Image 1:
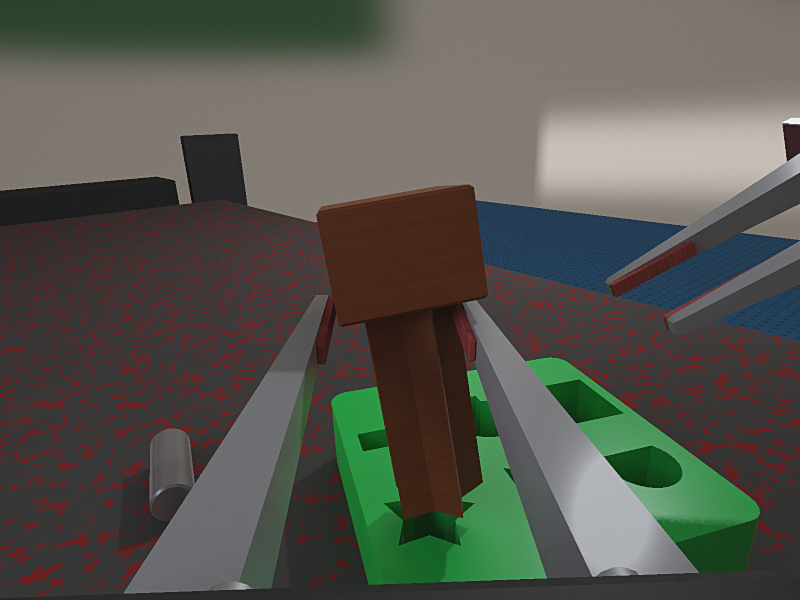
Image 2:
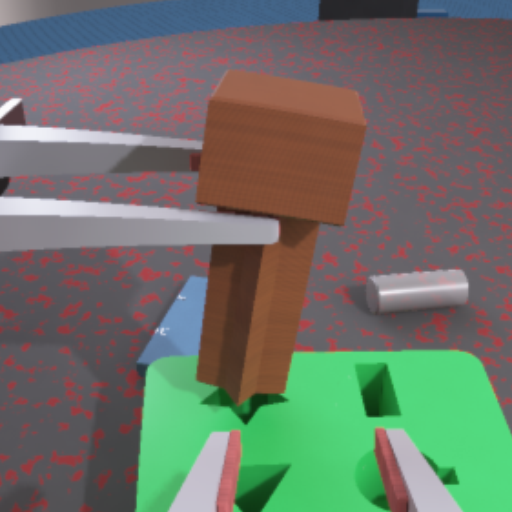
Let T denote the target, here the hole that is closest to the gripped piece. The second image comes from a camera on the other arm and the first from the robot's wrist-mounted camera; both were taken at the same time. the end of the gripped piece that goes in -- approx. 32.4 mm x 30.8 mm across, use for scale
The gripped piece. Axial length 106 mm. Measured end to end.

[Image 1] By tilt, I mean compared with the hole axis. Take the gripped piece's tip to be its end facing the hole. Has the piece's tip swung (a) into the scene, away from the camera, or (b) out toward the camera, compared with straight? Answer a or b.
b
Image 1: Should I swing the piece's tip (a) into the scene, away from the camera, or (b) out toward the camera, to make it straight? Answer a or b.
a
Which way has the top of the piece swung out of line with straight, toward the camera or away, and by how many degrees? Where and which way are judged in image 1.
Away from the camera, 6°
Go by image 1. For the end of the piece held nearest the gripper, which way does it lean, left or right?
left
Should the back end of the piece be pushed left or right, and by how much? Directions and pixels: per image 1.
Right, 8°
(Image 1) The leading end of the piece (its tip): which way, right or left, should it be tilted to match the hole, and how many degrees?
Left, 8°
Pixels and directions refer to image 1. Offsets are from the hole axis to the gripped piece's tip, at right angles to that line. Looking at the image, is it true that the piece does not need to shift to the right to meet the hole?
Yes
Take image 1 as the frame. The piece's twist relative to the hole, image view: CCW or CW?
CW
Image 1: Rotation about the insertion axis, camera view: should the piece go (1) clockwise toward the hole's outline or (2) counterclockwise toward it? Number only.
2
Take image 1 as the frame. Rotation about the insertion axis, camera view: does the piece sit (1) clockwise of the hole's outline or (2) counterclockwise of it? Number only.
1
